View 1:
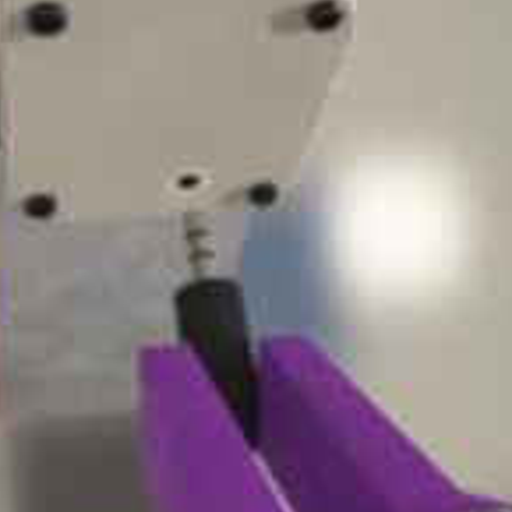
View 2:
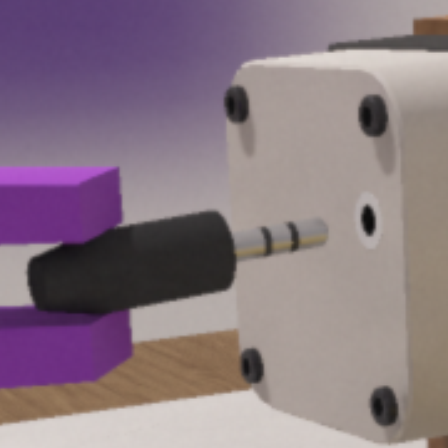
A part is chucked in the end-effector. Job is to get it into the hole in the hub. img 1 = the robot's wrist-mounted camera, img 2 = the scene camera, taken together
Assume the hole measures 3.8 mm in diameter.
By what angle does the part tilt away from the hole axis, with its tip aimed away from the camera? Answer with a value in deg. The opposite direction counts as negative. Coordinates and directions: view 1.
+1
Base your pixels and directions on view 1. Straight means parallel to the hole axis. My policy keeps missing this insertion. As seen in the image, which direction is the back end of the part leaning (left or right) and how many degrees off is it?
Left, 2 degrees
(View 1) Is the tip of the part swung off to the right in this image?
Yes.
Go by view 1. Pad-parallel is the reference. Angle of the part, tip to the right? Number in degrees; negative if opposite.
+2
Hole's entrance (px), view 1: x=188, y=181
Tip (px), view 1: x=192, y=213
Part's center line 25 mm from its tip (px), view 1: x=219, y=367
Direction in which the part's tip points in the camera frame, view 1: [-0.06, -0.89, 0.46]
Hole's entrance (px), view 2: x=368, y=220
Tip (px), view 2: x=323, y=231
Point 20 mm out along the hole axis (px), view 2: x=218, y=241
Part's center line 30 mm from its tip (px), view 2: x=94, y=273
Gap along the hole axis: 6.0 mm
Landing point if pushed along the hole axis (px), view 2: x=367, y=224
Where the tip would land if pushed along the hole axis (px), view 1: x=184, y=180
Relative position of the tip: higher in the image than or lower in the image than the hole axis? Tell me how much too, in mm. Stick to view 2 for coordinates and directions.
Lower, 0.5 mm
